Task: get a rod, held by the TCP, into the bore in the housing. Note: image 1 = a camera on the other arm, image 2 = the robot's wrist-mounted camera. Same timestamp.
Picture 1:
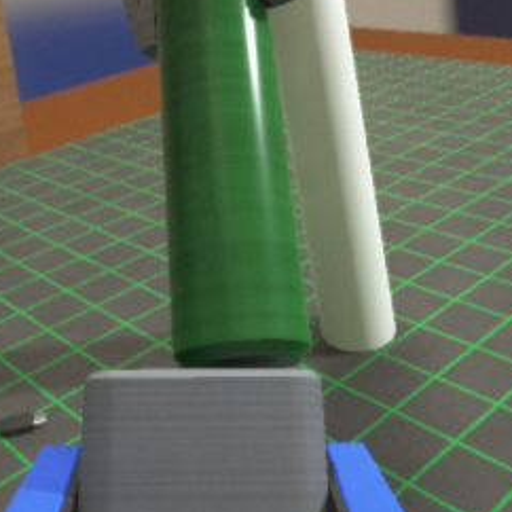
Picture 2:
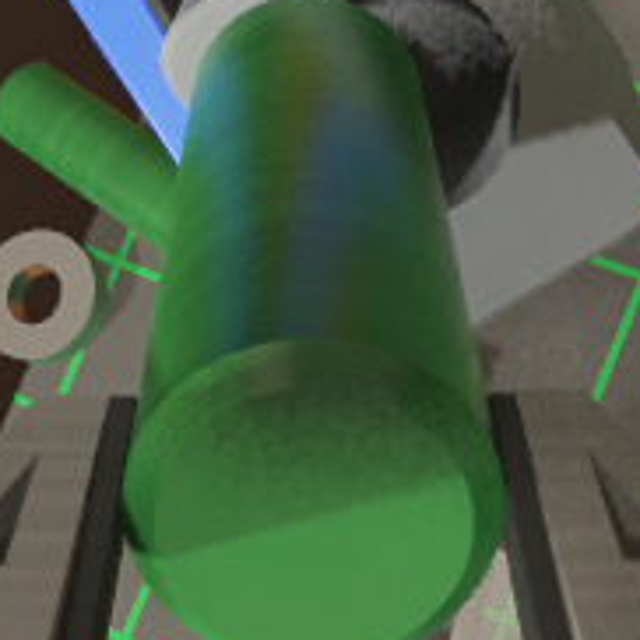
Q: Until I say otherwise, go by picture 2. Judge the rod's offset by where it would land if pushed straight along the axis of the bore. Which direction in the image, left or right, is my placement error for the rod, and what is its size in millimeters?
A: Left, 7.8 mm

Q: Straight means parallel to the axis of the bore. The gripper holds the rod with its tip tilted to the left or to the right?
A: The tip is tilted to the left.
